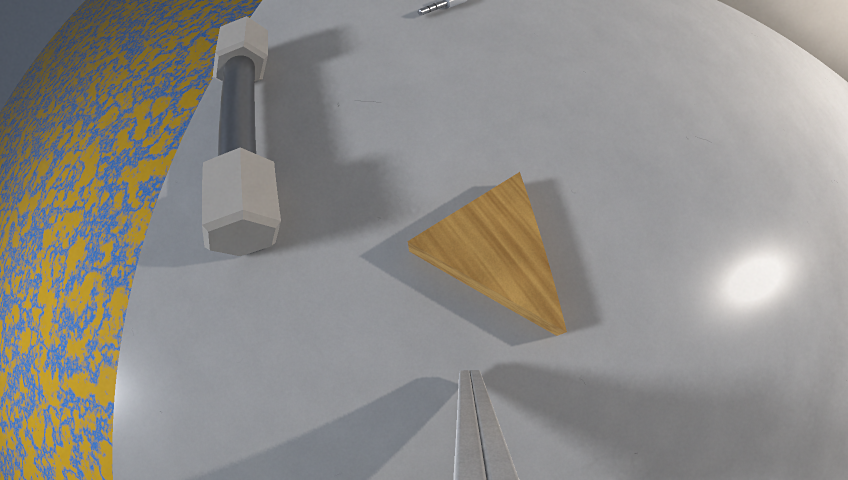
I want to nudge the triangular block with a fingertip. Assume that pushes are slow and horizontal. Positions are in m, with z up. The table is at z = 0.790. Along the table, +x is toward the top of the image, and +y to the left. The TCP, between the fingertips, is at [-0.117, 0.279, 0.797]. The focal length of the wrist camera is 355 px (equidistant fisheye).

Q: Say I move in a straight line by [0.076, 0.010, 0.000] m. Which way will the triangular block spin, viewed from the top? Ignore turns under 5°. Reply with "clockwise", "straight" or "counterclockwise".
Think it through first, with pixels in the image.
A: The push goes from [468, 375] to [444, 223].
In the image, it goes mostly up.
The center of mass is at [497, 249].
The push's line passes left of the center of mass.
Pushing up, left of the center of mass, turns it clockwise.
Answer: clockwise
